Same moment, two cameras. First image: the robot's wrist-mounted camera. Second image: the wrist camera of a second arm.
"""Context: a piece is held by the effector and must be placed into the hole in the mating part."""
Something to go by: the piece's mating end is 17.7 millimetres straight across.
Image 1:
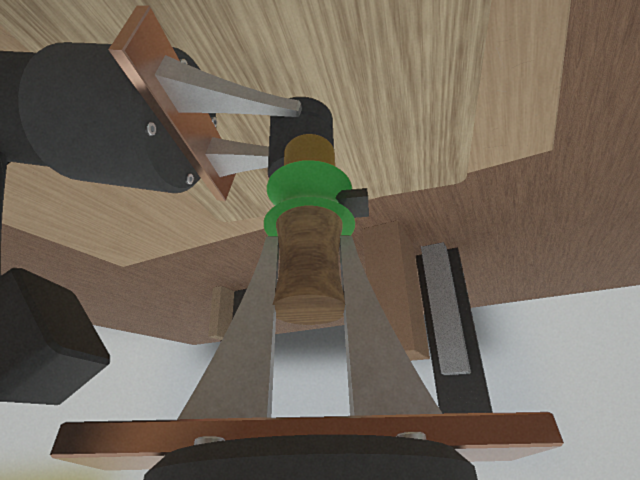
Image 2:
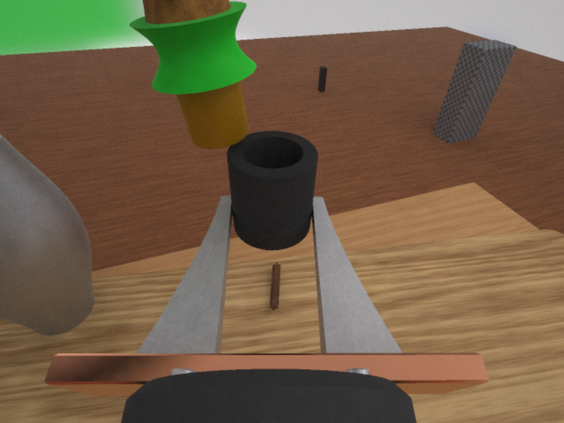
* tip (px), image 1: (309,152)
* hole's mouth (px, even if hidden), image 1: (301,175)
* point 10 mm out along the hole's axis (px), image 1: (301,197)
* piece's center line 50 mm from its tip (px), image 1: (309,279)
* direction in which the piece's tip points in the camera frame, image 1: [-0.01, -0.83, 0.55]
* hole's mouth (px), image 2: (272,151)
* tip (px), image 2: (220,134)
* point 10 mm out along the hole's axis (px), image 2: (273,119)
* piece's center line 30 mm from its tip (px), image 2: (191,22)
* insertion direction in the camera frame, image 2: [-0.02, 0.75, 0.66]
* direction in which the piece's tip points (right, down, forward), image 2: [0.11, 0.75, 0.65]
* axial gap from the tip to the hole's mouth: 2.1 mm
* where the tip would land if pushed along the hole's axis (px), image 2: (221,141)
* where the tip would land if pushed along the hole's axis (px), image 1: (309,148)

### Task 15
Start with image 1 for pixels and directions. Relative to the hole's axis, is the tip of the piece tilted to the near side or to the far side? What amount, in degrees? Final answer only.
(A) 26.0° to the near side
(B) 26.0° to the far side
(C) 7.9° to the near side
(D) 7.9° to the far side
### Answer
D

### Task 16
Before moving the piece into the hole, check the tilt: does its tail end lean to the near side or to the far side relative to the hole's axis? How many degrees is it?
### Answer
near side, 7.9°

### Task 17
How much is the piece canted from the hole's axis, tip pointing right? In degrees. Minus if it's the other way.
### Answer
+0.7

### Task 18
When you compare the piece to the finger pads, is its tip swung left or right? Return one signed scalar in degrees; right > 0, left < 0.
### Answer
+0.6

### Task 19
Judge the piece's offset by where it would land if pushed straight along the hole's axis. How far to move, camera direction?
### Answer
16.5 mm away from the camera.

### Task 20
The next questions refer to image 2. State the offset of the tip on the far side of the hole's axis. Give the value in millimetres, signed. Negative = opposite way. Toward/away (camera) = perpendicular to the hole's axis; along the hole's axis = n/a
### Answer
+7.0

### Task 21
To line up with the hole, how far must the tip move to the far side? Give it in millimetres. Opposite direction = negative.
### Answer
-7.0

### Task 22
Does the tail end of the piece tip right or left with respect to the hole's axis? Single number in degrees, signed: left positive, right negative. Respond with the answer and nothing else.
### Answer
+7.8
